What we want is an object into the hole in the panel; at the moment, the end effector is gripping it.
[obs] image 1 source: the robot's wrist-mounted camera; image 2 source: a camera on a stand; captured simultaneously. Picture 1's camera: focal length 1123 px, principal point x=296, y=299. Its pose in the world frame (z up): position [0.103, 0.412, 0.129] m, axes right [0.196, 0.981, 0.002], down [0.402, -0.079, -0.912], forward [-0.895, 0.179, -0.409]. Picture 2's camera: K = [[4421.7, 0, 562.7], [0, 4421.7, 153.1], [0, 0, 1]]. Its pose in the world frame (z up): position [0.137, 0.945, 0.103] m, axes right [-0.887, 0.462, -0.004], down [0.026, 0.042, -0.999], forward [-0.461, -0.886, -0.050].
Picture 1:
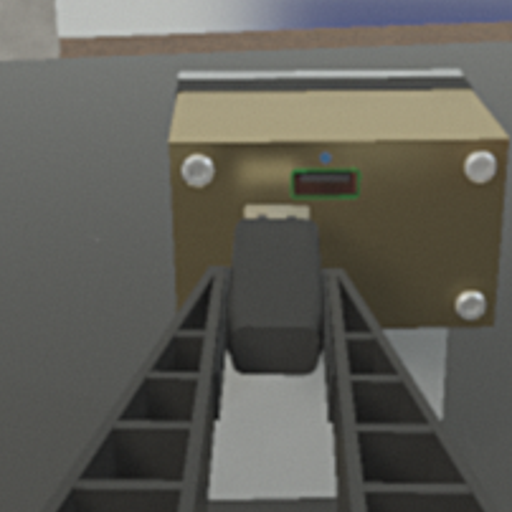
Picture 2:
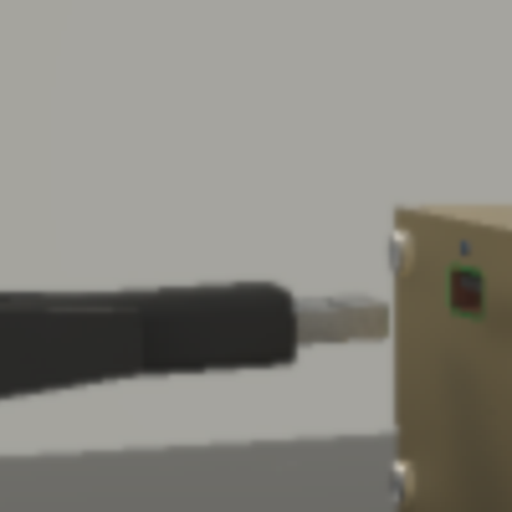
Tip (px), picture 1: x=276, y=216
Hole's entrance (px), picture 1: x=325, y=183
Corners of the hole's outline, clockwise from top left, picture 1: x=293, y=171, x=357, y=170, x=356, y=195, x=293, y=196
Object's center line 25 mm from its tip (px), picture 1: x=276, y=272
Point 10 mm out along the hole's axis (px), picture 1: x=329, y=200
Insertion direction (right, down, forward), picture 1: [-0.05, -0.41, 0.91]
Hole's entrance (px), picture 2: x=466, y=291
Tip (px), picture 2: x=376, y=315
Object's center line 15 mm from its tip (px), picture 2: x=259, y=324
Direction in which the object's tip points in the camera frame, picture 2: [0.96, -0.06, 0.29]
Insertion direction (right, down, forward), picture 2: [0.95, -0.02, 0.33]
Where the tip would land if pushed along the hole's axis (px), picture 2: x=442, y=313
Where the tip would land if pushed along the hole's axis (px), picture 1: x=275, y=201
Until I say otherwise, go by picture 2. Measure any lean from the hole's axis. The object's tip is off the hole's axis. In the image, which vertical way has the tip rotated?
Up
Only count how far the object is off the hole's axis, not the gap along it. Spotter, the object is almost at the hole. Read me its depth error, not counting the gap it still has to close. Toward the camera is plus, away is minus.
-10 mm
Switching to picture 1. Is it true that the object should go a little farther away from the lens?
No
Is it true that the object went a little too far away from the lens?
Yes
